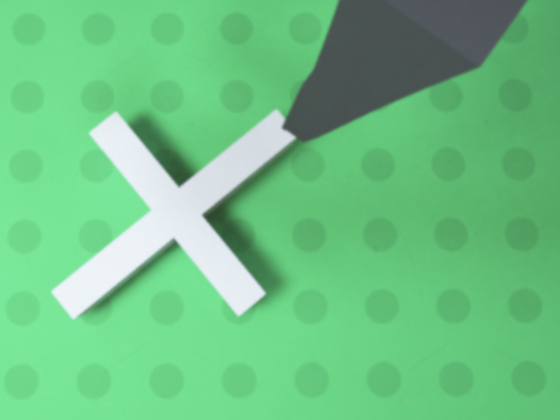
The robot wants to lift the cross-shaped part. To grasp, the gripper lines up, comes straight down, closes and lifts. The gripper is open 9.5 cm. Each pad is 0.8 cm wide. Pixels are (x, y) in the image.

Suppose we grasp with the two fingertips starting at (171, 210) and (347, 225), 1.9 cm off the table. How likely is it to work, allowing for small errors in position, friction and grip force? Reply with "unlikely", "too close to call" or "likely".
unlikely
